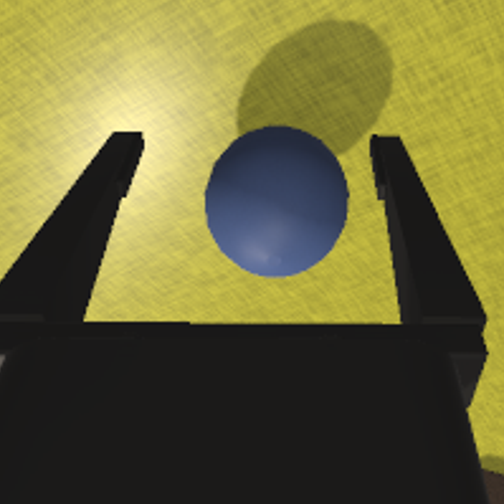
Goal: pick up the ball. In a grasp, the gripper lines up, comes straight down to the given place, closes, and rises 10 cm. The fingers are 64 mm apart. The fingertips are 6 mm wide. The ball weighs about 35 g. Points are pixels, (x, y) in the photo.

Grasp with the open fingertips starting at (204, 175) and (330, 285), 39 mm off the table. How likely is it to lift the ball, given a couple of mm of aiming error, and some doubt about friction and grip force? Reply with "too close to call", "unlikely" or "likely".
too close to call
